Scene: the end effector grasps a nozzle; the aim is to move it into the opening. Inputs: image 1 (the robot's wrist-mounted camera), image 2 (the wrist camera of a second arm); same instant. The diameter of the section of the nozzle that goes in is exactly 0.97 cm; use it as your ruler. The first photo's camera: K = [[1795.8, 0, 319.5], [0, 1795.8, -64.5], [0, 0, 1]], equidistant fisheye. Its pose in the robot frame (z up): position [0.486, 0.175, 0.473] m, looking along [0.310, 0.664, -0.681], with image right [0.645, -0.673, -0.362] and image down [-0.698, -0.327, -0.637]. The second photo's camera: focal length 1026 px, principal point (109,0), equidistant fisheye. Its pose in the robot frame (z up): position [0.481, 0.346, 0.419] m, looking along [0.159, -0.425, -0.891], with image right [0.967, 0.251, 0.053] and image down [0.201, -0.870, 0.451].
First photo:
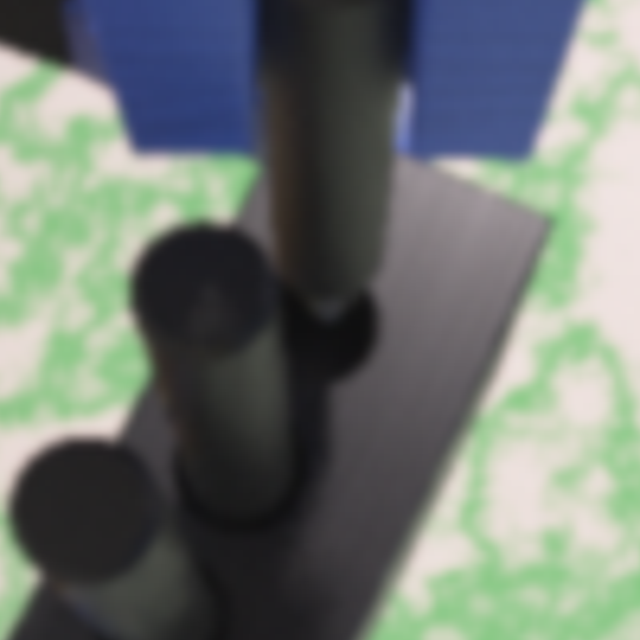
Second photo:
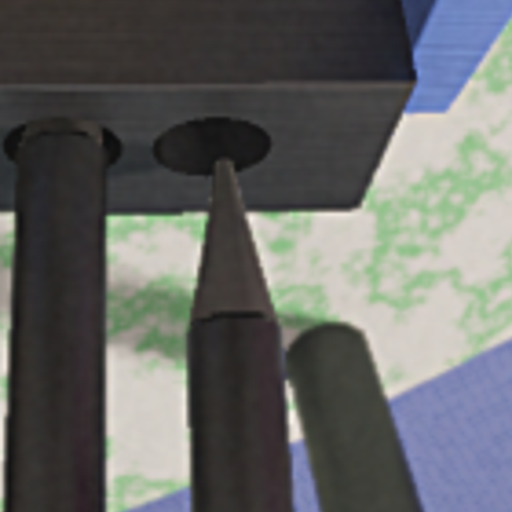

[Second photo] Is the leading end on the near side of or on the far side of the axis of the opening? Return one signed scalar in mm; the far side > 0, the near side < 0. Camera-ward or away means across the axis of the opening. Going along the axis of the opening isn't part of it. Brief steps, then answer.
The second photo: leading end at (223,163), opening at (212,148)
The first photo: leading end at (327,311), opening at (314,322)
Let g be the gap along the axis, d the offset away from the second photo's camera, and s the offset to the right in the second photo
s ≈ 1.2 mm
In the second photo it looks 1.8 mm out along the axis: 0.87 g + 0.49 d = 1.8
In the first photo it looks 1.3 mm across the axis (right is positive): 0.94 d + 0.34 s = 1.3
Solving: g = 1.5 mm, d = 0.9 mm
Answer: 0.9
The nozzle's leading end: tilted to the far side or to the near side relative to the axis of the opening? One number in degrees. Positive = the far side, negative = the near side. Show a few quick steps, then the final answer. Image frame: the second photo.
Leading end at (223,163)
30 mm back along its center line: (238,415)
If it were straight, that would be at (237,415)
The difference has a component of 0.2 px to the far side
At about 2.35 px/mm, that's 0.2 / 2.35 = 0.1 mm
Its tail end leans asin(0.1 / 30) = 0° that way
Answer: 0
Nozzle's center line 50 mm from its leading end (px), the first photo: (331,127)
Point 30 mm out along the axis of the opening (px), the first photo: (313,228)
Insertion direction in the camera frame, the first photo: [0.00, 0.48, 0.88]
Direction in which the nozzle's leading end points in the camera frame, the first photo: [0.00, 0.48, 0.88]
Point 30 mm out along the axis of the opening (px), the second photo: (225,399)
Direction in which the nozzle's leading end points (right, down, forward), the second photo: [0.00, -0.79, 0.61]
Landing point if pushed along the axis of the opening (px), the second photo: (222,151)
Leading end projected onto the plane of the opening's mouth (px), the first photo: (327,315)
